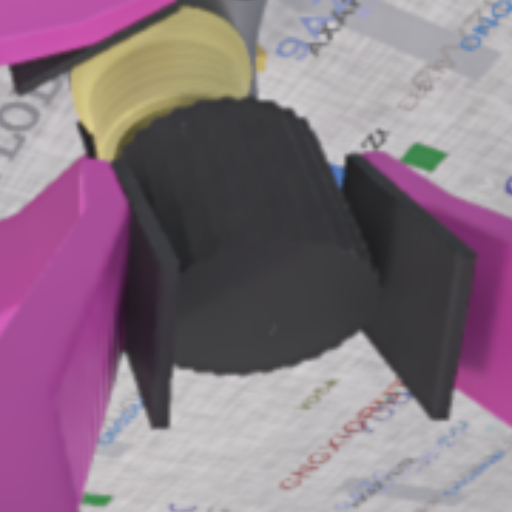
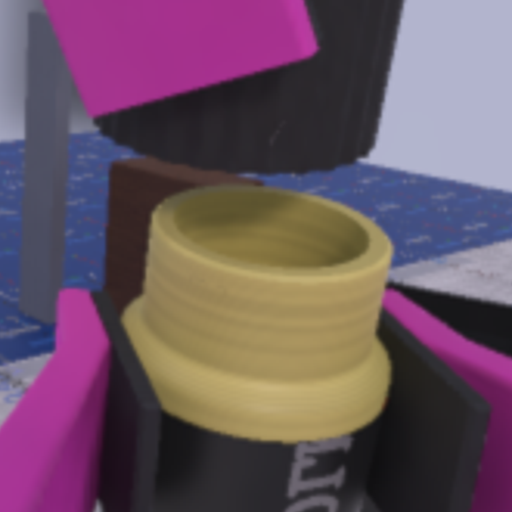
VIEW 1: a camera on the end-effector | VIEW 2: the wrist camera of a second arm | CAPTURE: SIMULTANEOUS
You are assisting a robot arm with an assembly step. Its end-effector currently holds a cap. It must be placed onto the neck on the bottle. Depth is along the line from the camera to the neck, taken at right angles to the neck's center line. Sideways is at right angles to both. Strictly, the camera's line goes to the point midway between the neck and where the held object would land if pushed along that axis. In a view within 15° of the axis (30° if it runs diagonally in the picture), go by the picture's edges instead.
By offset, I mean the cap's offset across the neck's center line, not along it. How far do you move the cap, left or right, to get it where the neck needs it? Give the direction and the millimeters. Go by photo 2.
6 mm right
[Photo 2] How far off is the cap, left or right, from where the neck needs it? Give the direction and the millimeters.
6 mm left
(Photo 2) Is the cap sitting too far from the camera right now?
Yes
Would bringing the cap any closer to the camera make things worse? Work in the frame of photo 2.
No
